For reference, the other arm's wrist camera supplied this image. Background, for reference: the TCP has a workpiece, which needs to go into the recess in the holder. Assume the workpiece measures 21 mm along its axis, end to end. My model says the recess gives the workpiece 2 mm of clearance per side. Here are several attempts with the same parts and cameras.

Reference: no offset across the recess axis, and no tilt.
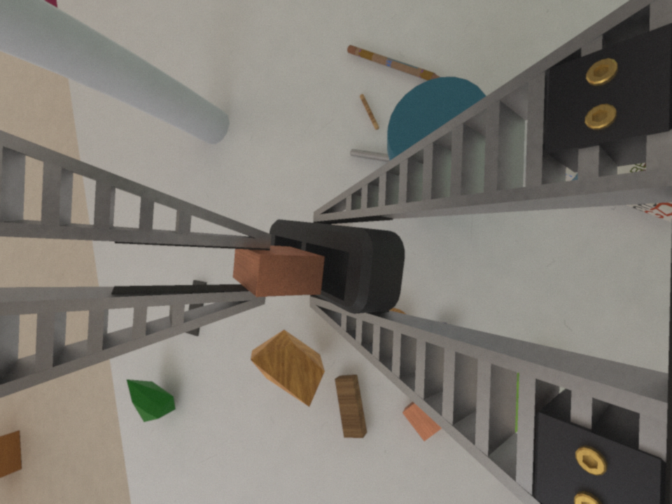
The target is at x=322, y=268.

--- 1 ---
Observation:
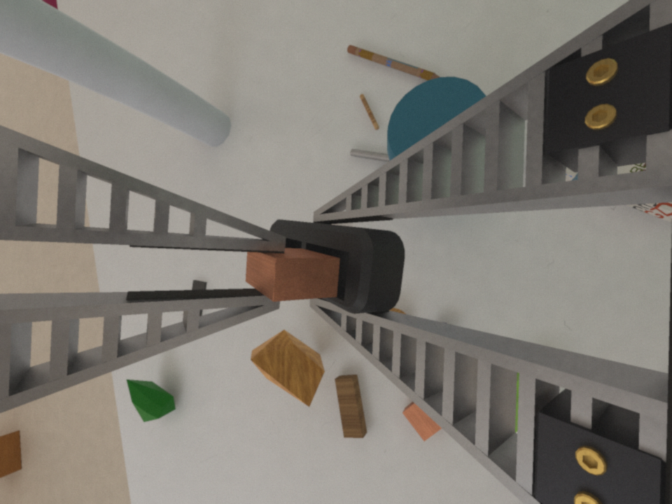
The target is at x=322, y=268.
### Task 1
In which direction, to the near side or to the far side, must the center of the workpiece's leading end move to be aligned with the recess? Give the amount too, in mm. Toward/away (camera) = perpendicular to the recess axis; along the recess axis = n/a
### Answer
4 mm to the far side

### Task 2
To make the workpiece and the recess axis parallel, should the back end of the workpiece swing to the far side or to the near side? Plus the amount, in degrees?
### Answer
0.2° to the near side

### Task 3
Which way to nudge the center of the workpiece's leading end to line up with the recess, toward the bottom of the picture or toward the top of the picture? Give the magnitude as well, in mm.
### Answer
1 mm up
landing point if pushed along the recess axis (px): x=328, y=270
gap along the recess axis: 5 mm

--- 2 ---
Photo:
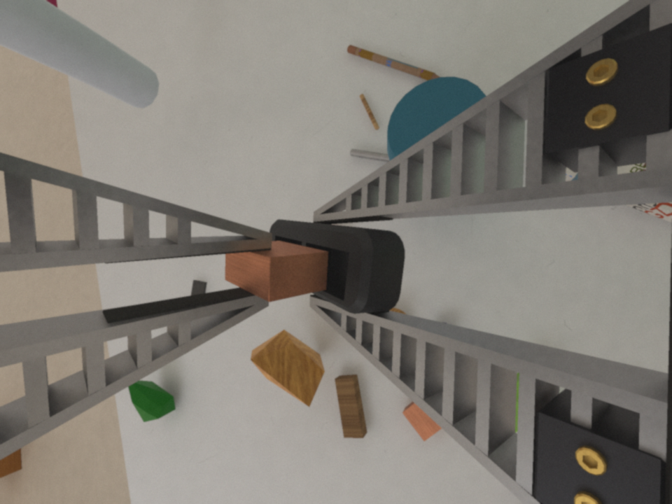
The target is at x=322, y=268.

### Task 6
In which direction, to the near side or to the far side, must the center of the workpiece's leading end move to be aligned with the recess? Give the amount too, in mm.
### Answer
2 mm to the far side

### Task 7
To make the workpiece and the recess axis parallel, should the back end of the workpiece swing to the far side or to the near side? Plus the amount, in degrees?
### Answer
11.3° to the far side

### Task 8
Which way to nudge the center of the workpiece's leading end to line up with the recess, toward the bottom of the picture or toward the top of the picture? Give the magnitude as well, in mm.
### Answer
2 mm down
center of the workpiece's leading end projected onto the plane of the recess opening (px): x=325, y=263
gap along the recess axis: 10 mm

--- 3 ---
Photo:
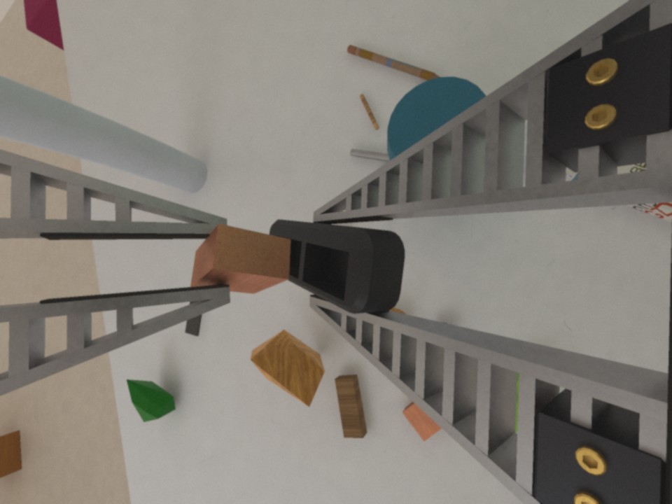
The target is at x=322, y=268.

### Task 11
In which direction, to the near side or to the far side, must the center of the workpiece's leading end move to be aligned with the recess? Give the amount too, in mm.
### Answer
2 mm to the far side

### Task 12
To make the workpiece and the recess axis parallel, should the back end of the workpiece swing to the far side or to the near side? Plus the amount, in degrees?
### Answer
1.6° to the far side

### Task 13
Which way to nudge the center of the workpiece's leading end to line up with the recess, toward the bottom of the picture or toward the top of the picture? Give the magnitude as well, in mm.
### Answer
0 mm
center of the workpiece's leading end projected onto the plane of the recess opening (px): x=325, y=269
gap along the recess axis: 21 mm

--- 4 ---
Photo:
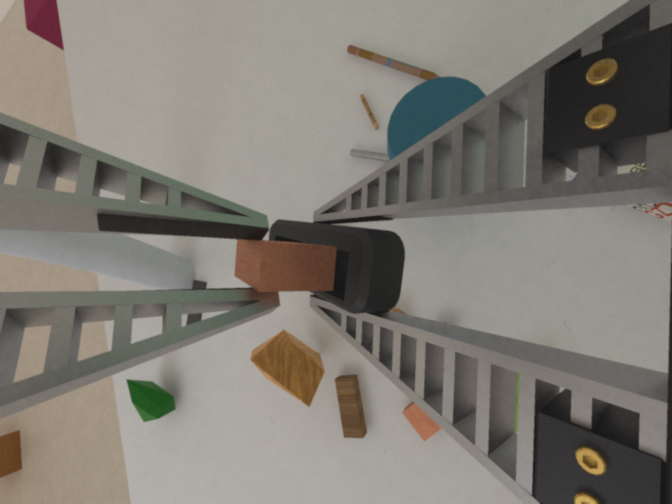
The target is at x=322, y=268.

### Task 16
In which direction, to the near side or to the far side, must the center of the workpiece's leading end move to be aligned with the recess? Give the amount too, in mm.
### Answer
12 mm to the far side

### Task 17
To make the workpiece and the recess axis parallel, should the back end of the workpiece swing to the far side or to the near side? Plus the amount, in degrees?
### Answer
2.1° to the near side

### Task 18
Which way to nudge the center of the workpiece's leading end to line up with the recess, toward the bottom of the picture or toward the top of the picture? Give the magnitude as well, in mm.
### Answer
2 mm down
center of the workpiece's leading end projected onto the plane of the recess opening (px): x=341, y=264
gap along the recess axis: 11 mm

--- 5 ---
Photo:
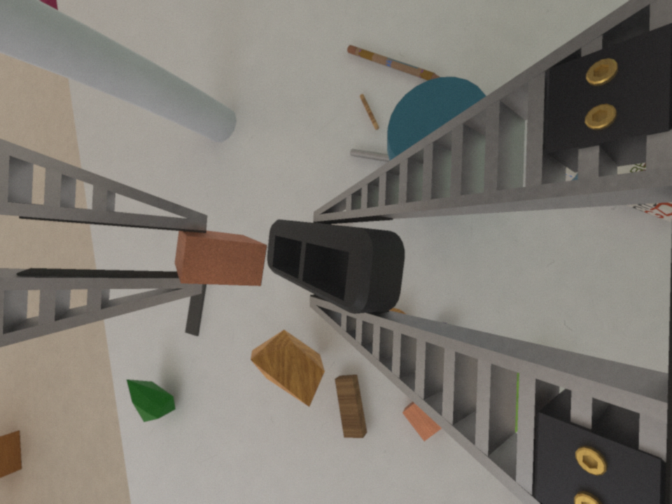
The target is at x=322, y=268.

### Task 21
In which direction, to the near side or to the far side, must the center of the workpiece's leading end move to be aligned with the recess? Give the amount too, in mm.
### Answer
2 mm to the near side

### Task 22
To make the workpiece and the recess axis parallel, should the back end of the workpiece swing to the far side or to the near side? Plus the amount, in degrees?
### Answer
0.6° to the near side

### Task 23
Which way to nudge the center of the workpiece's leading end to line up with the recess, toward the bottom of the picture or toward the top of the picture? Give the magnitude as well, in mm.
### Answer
3 mm down
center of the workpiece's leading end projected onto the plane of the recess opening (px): x=320, y=259
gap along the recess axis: 27 mm

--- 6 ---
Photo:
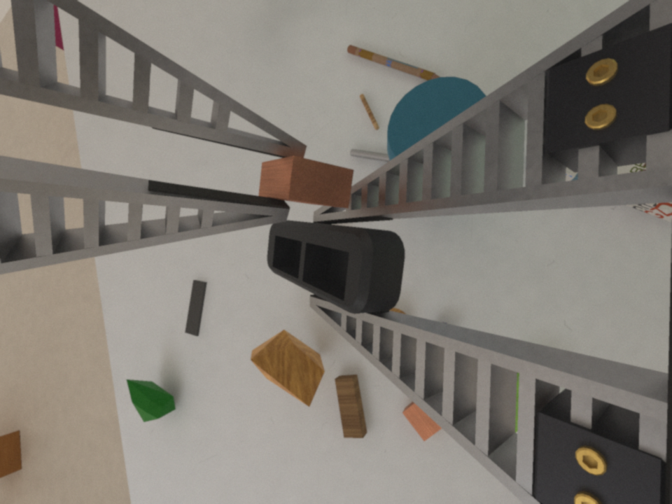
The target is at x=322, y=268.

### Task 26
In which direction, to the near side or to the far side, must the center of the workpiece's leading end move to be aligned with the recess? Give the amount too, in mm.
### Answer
2 mm to the far side

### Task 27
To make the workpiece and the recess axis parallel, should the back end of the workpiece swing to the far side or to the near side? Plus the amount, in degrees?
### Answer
0.0°

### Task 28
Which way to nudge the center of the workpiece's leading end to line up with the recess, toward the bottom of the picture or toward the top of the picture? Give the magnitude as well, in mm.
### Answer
29 mm down
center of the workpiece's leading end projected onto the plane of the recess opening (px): x=333, y=189
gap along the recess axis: 2 mm

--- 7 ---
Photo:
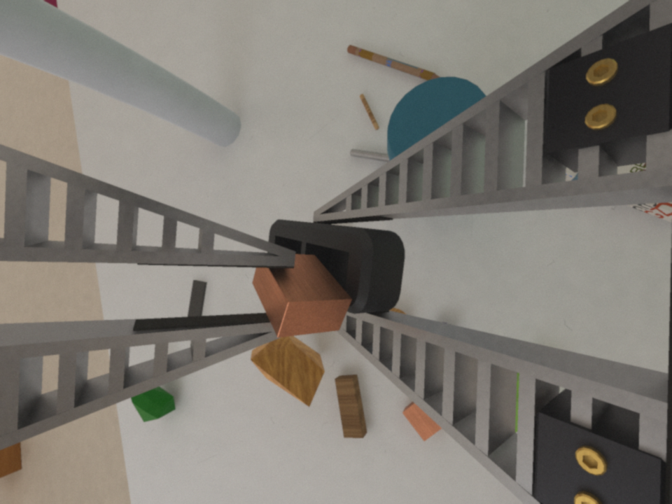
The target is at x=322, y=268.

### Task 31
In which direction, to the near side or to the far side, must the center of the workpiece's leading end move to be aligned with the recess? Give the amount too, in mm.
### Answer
7 mm to the far side

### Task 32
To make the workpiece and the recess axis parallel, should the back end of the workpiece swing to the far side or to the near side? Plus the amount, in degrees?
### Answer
1.3° to the far side

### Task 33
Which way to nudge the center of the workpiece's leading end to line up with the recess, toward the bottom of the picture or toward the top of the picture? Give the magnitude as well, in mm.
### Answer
8 mm up
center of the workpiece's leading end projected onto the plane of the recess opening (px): x=332, y=289
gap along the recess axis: 3 mm
